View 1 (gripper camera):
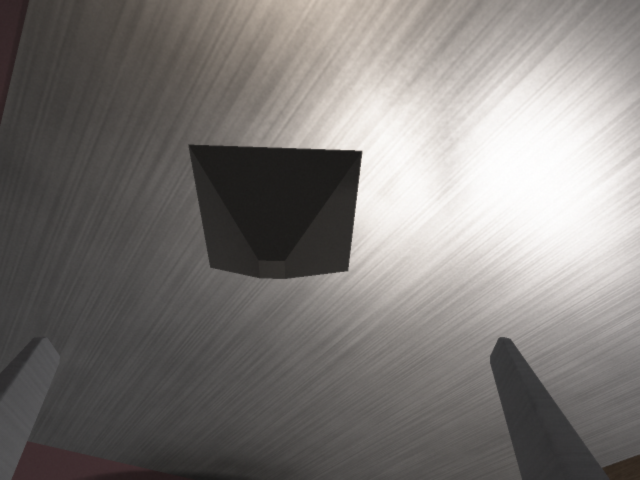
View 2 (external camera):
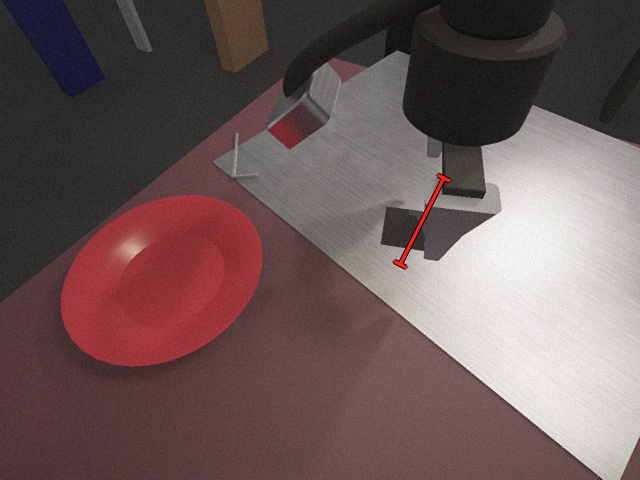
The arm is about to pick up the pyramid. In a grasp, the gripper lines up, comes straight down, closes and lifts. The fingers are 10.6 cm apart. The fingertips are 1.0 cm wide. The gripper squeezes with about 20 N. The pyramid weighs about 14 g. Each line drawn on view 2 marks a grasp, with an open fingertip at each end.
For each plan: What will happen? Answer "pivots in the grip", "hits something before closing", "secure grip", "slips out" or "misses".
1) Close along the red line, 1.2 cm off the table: slips out
